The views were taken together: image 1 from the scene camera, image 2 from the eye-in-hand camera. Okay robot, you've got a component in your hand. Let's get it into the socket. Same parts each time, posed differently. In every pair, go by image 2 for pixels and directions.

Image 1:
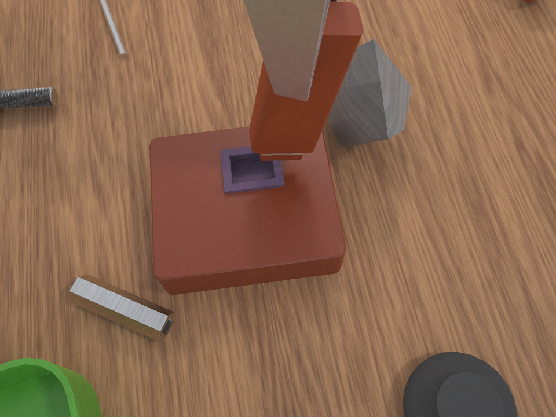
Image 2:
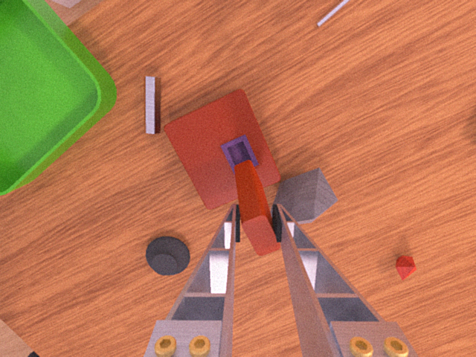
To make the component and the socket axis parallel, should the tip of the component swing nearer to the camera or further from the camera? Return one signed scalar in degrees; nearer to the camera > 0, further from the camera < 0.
-10

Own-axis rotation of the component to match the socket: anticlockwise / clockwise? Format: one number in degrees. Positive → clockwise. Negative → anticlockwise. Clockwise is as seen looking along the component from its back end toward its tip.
-1

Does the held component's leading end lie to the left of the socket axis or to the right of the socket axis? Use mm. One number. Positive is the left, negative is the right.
-6

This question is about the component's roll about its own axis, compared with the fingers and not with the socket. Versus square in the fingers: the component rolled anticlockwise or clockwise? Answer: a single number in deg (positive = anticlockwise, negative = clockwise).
23

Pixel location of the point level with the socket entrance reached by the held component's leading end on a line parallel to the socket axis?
(247, 168)

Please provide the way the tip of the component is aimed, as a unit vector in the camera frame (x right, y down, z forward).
[-0.07, -0.48, 0.87]

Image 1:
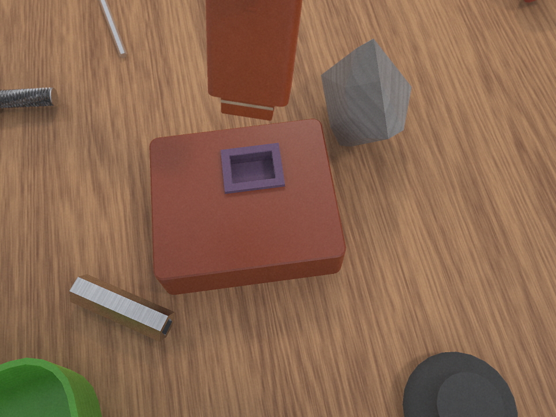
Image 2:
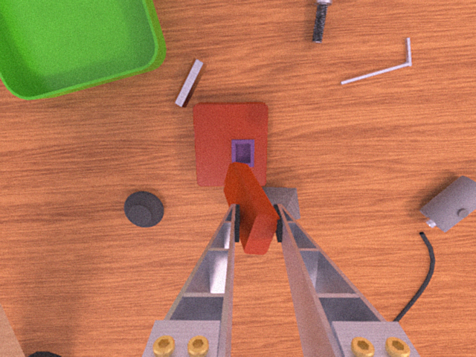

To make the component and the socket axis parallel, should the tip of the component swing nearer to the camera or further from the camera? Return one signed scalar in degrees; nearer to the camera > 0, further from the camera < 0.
-7

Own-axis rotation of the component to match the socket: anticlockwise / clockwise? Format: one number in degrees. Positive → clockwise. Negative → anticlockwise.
-16

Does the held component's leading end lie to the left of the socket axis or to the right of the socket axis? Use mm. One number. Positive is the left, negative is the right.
7

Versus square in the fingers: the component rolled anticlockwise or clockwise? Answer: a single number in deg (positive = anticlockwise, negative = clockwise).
-17

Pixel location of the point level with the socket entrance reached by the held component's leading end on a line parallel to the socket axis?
(235, 155)

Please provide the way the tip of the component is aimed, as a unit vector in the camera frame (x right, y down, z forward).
[-0.22, -0.45, 0.87]
